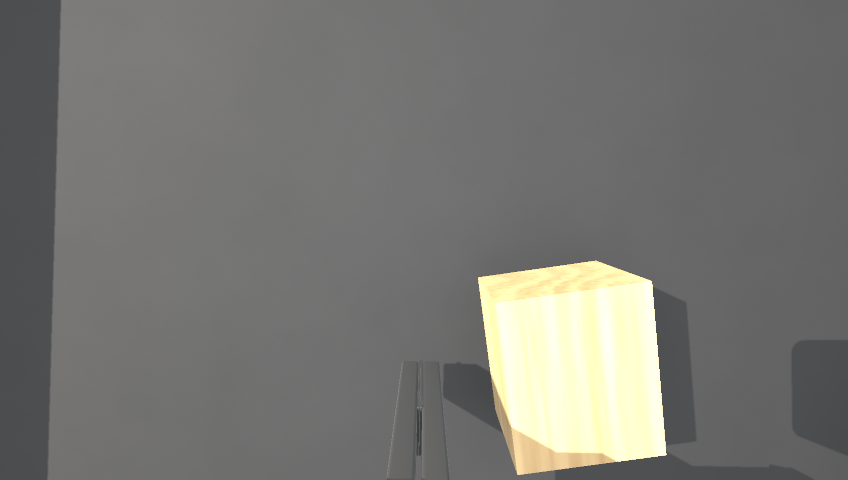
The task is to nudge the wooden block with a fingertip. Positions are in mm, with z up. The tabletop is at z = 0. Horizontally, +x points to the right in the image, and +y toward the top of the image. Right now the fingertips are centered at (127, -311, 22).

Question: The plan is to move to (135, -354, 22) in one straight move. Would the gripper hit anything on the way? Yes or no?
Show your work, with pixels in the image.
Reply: Path of the gripper's tip: (420, 378) to (439, 471)
Height above the table: 22 mm to 22 mm
Nothing is in the way.
Answer: No

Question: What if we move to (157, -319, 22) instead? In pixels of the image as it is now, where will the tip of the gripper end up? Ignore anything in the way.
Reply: (489, 398)
